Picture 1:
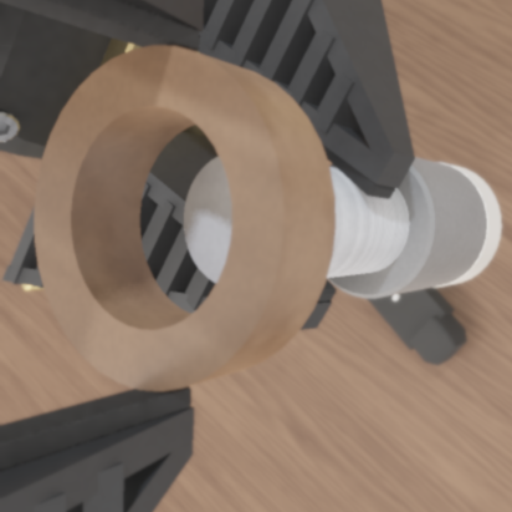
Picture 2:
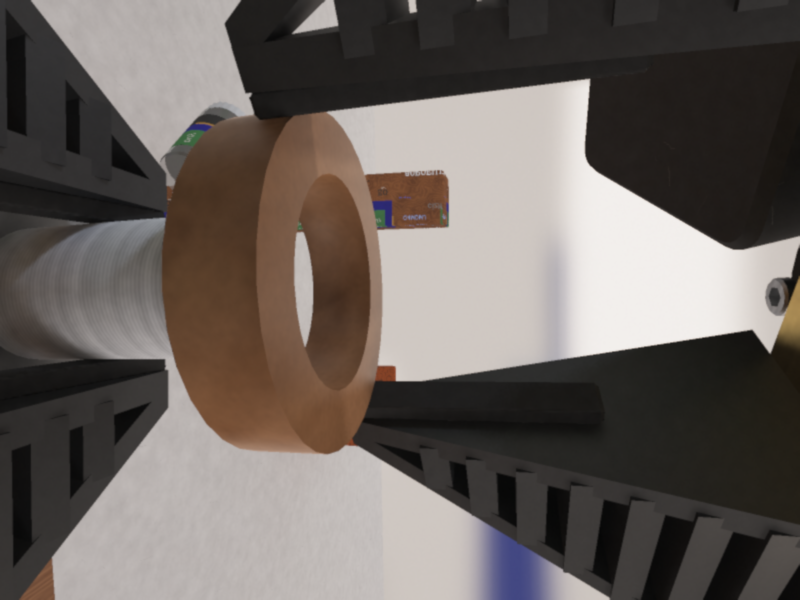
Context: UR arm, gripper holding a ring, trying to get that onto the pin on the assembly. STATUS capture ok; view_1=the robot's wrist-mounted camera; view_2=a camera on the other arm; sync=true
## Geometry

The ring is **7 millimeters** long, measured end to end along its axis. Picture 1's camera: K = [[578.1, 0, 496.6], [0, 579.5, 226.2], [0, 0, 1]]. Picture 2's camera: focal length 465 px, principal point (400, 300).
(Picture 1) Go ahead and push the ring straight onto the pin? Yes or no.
Yes. It's lined up and straight, so slide it straight on.
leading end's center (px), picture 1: (210, 219)
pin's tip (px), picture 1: (234, 220)
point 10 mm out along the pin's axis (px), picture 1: (149, 218)
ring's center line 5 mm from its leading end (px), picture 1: (167, 218)
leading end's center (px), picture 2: (272, 285)
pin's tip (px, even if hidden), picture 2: (245, 285)
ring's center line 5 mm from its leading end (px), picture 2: (319, 283)
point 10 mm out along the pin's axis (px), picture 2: (338, 282)
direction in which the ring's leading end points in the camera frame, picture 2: [-0.98, 0.03, 0.22]
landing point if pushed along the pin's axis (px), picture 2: (244, 286)
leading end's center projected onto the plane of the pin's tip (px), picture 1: (233, 220)

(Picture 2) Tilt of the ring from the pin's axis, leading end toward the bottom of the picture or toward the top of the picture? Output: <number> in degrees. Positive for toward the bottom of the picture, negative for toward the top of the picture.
0
